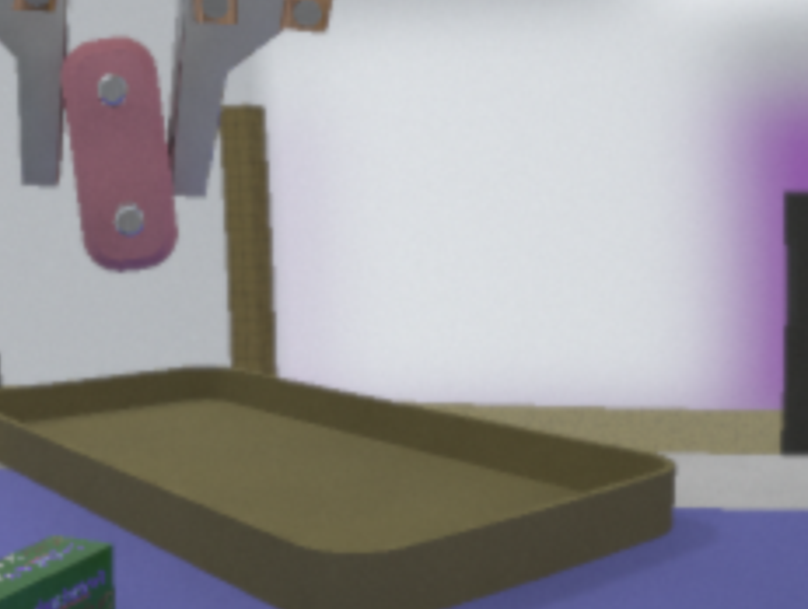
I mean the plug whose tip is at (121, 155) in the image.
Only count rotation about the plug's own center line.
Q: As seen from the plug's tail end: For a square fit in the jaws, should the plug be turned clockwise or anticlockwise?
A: anticlockwise
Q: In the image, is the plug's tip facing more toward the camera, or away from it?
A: toward
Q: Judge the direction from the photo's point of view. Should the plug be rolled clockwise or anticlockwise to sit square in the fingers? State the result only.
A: clockwise
